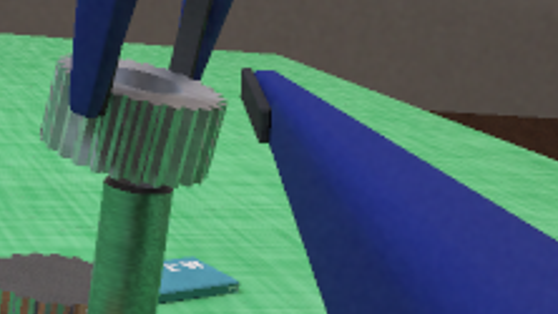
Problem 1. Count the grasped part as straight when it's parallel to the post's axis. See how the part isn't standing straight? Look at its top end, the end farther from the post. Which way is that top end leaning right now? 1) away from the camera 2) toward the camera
2
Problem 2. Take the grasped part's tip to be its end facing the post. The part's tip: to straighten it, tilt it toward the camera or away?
Toward, by 3°.
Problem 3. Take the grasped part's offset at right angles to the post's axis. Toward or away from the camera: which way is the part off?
Away from the camera
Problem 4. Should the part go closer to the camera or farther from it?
Closer
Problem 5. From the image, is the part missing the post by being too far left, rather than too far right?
Yes
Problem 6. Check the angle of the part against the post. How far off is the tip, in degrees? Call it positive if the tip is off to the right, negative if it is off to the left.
-7°
